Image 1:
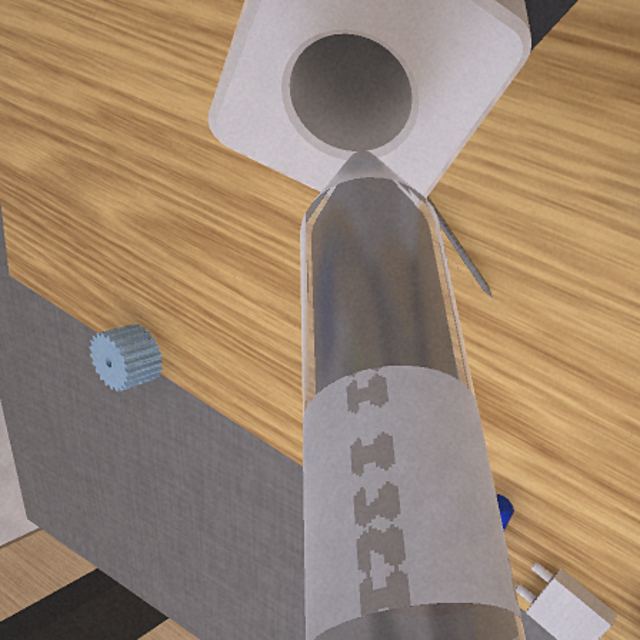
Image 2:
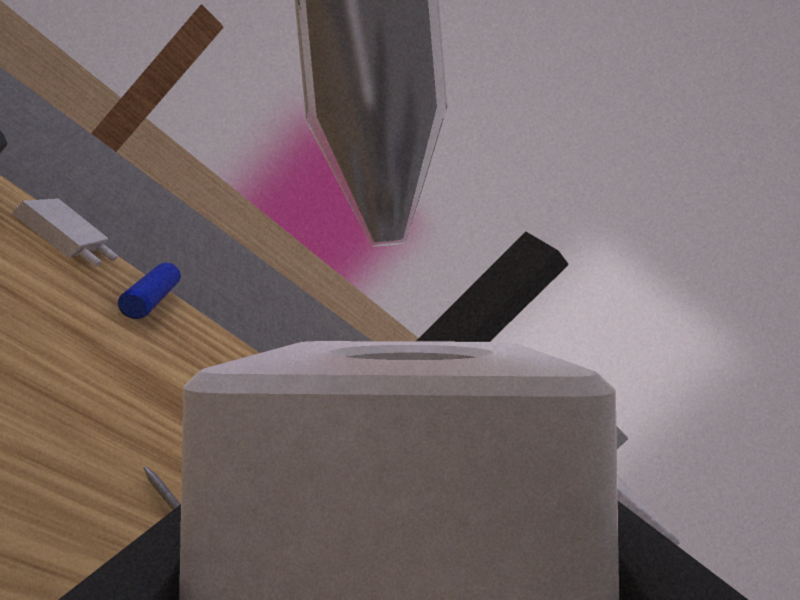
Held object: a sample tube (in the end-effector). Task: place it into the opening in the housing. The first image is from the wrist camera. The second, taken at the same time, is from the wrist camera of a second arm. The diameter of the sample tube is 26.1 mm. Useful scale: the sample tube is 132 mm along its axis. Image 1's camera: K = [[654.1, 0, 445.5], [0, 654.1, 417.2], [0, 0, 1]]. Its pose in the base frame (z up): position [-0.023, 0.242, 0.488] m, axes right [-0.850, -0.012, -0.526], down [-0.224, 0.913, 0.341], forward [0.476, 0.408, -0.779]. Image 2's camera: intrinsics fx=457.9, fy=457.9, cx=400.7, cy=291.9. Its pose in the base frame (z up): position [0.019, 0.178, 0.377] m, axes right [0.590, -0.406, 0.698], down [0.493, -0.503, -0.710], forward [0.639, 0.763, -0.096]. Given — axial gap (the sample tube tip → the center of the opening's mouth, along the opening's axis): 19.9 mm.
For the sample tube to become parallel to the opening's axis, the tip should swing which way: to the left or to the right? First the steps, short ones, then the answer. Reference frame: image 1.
Tip at (363, 165)
50 mm back along its center line: (383, 344)
If it were straight, that would be at (347, 351)
The difference has a component of 34.0 px to the right
At about 6.13 px/mm, that's 34.0 / 6.13 = 5.5 mm
Its rear end leans asin(5.5 / 50) = 6° that way, so its tip points to the left
So: Right

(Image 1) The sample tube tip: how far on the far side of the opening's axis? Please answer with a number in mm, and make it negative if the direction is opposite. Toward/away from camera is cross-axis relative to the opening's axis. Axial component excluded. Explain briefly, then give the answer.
Image 1: tip at (363, 165), opening at (351, 100)
Image 2: tip at (388, 244), opening at (410, 351)
Let g be the gap along the axis, d the offset away from image 1's camera, and s the offset to the right in image 1
s ≈ 3.8 mm
In image 1 it looks 11.5 mm out along the axis: 0.51 g + 0.86 d - 0.02 s = 11.5
In image 2 it looks 19.8 mm out along the axis: 1.0 g + 0.09 d - 0.03 s = 19.8
Solving: g = 19.8 mm, d = 1.7 mm
So: 1.7

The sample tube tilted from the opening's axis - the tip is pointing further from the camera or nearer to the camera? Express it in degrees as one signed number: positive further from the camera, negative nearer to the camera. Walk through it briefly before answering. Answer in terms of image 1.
If it were straight, the sample tube would be seen about 35° from end-on
It's seen about 33° from end-on
Its rear end leans 35 - 33 = 2° nearer to the camera, so its tip points further from the camera
So: 2

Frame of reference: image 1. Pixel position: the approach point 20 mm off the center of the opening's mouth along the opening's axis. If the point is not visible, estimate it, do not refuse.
(345, 155)

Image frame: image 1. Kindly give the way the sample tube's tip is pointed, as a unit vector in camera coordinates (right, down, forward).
[-0.14, -0.81, 0.57]

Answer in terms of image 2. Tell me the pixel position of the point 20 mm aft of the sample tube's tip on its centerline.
(379, 136)

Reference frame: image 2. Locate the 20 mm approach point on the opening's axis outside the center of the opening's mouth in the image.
(411, 243)

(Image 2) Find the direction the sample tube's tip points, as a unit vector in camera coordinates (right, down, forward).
[0.09, 1.00, 0.04]

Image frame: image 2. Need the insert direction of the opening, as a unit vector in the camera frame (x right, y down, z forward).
[0.00, 1.00, -0.04]

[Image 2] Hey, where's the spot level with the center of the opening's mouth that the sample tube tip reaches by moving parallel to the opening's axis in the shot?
(388, 350)

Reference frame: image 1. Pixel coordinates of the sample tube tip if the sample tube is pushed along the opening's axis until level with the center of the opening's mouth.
(367, 110)

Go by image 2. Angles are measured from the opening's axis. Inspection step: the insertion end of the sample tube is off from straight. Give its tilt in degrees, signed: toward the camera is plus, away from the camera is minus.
-5°

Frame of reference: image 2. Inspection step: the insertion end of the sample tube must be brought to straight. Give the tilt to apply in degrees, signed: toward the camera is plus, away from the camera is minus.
5°
